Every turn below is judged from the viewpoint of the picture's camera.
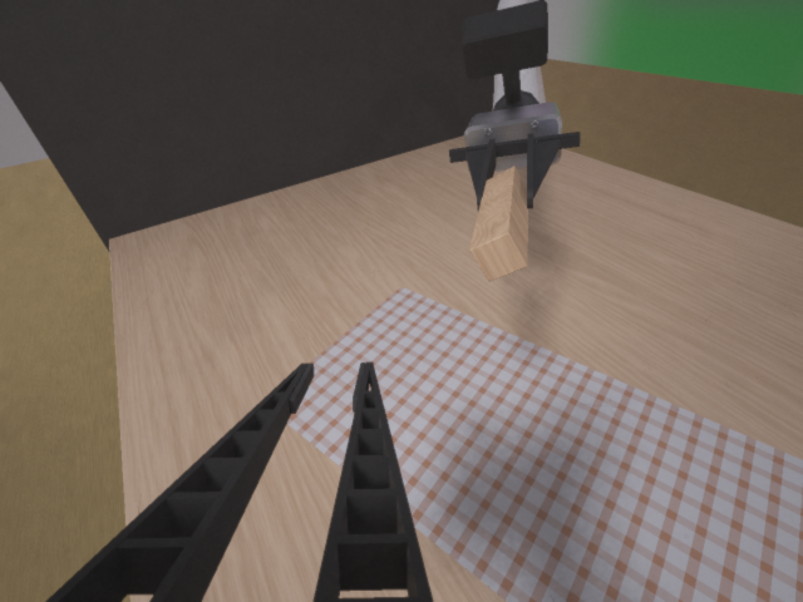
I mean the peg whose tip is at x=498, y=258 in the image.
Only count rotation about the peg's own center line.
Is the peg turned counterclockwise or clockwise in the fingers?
counterclockwise
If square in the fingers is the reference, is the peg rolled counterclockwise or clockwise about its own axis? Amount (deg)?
counterclockwise, 22.9 degrees
